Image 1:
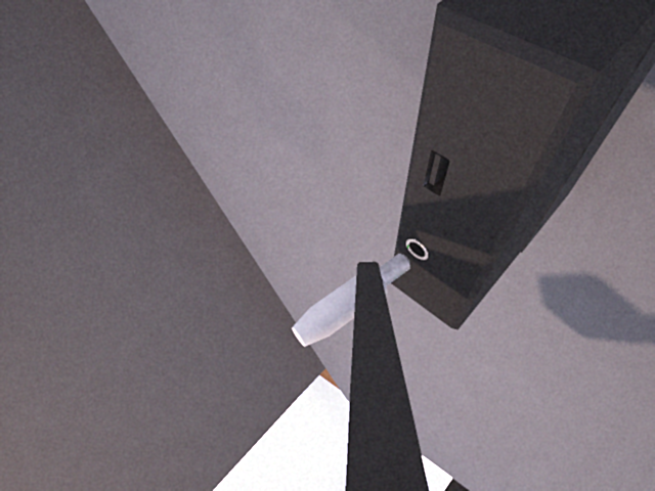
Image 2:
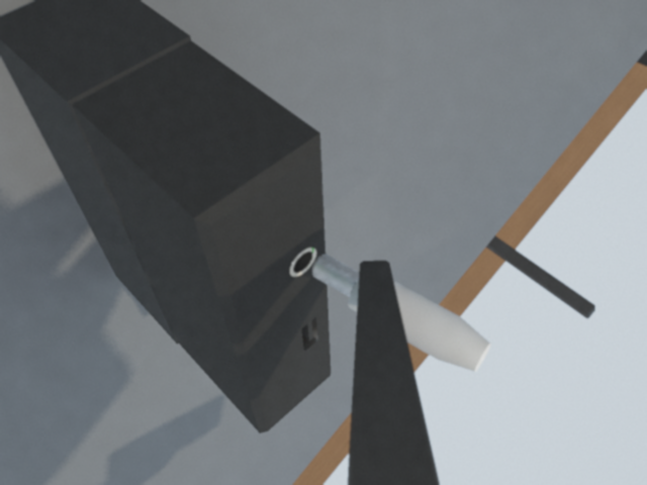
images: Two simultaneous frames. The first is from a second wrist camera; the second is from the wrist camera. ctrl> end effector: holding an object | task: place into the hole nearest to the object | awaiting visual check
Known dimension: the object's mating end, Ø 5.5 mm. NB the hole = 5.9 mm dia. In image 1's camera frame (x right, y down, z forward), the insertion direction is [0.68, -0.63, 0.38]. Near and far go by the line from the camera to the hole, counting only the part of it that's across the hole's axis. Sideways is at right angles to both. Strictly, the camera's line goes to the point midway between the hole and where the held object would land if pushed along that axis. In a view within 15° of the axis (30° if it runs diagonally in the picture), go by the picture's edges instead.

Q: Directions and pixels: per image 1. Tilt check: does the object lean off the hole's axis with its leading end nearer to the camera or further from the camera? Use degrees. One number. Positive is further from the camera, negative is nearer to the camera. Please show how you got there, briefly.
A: Leading end at (405, 260)
30 mm back along its center line: (323, 319)
If it were straight, that would be at (337, 332)
The difference has a component of 2.0 px further from the camera
At about 0.99 px/mm, that's 2.0 / 0.99 = 2.0 mm
Its rear end leans asin(2.0 / 30) = 4° that way, so its leading end points nearer to the camera
Final answer: -4

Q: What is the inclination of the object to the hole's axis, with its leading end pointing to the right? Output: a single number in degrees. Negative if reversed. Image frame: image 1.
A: 10

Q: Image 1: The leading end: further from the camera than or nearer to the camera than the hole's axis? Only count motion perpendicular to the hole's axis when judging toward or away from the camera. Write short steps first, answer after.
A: Image 1: leading end at (405, 260), hole at (417, 249)
Image 2: leading end at (317, 263), hole at (303, 262)
Let g be the gap along the axis, d the offset away from image 1's camera, and s the offset to the right in image 1
s ≈ -0.3 mm
In image 1 it looks 4.5 mm out along the axis: 0.87 g + 0.5 d = 4.5
In image 2 it looks 2.5 mm out along the axis: 0.89 g - 0.36 d - 0.29 s = 2.5
Solving: g = 3.7 mm, d = 2.5 mm
Final answer: Further

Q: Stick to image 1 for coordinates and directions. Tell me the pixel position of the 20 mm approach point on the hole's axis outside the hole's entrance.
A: (373, 296)

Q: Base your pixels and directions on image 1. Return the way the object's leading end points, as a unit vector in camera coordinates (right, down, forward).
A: [0.80, -0.53, 0.28]

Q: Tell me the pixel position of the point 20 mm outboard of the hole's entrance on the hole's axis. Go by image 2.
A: (369, 320)

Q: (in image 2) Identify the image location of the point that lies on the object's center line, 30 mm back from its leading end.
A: (443, 335)

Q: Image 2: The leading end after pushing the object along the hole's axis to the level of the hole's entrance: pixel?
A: (305, 253)

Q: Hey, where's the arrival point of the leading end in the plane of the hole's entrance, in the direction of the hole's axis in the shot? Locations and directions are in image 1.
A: (413, 251)

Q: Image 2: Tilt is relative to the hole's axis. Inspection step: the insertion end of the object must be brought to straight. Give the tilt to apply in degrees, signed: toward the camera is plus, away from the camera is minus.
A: -3°

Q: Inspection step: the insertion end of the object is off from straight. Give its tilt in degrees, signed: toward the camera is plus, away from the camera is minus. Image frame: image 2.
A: 3°
